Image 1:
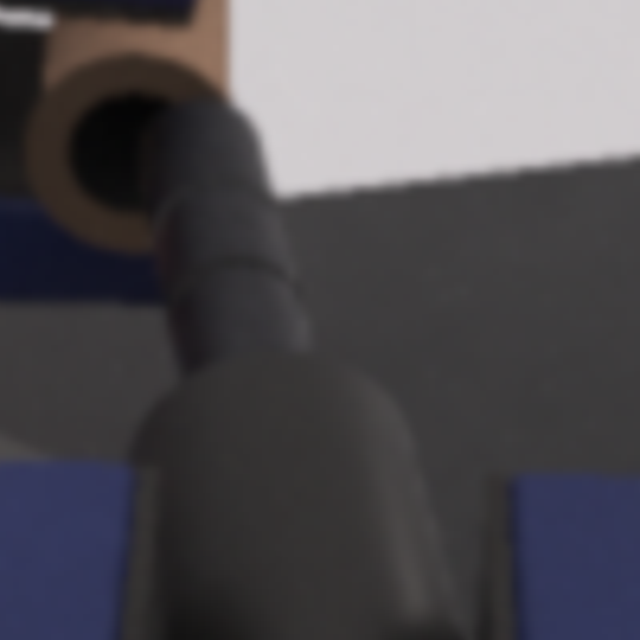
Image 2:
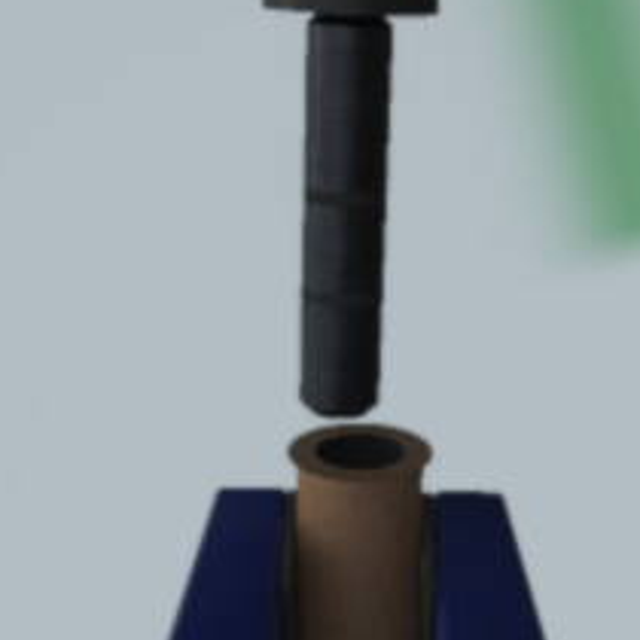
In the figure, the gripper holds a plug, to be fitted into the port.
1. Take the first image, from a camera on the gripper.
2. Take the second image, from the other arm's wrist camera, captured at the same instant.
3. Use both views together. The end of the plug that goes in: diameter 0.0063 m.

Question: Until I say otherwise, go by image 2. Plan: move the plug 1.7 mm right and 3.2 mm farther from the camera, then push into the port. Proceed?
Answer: No. That move goes the wrong way. Swing the plug's tail end 6° closer to the camera, pivoting on its tip. Move the plug 1.7 mm right and 3.2 mm closer to the camera. Then push it straight in.
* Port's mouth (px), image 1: (135, 153)
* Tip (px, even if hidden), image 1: (198, 145)
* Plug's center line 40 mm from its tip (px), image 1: (298, 610)
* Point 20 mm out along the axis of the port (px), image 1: (128, 351)
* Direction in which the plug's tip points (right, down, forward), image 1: [-0.13, -0.61, 0.78]
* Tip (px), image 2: (339, 411)
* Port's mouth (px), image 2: (360, 451)
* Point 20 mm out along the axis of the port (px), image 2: (362, 197)
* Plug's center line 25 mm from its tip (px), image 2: (348, 82)
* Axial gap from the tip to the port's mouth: 2.1 mm
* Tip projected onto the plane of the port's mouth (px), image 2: (338, 435)
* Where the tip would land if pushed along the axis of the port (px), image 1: (198, 126)

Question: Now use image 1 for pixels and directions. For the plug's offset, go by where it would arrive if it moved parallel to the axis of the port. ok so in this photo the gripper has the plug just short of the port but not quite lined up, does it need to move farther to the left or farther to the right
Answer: farther to the left

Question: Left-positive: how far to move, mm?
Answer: 3.2 mm

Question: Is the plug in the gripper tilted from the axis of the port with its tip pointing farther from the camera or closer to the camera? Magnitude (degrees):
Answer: Closer, 1°
